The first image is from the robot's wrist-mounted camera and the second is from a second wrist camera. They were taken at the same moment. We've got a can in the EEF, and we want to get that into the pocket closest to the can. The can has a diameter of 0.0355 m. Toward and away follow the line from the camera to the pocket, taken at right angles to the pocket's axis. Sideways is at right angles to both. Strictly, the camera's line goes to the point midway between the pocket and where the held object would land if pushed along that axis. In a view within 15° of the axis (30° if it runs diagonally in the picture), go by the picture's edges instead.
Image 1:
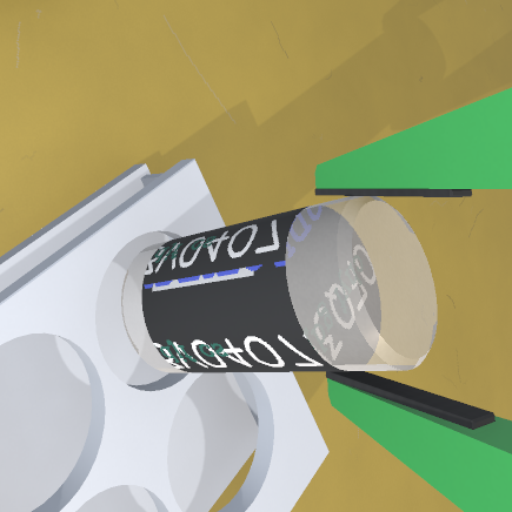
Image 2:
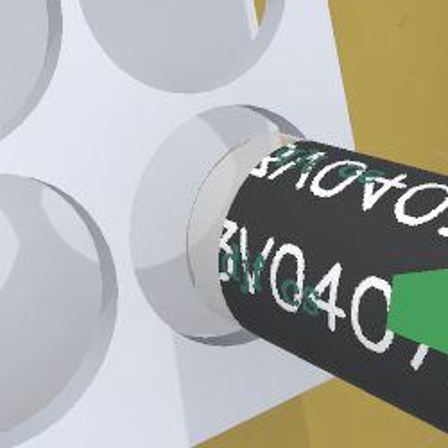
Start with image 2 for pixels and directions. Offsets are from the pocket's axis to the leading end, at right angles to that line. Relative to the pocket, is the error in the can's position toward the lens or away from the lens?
Away from the lens
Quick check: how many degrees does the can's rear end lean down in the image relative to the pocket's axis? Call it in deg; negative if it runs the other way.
5
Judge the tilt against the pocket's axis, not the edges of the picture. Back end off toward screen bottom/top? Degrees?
Toward screen bottom, 5°
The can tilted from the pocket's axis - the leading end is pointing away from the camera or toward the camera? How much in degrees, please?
toward, 11°
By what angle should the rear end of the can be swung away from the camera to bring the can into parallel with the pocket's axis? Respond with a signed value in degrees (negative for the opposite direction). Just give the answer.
-11
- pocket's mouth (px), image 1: (159,308)
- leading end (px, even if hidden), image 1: (164,305)
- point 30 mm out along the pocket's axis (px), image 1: (231,324)
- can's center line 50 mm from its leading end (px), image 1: (306,287)
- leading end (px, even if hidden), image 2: (253,223)
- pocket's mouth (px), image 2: (237,223)
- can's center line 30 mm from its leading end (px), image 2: (377,270)
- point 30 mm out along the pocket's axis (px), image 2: (335,249)
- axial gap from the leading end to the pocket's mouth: 3.5 mm
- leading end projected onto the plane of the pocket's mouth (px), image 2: (243,221)
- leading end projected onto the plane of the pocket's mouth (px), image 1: (157,304)
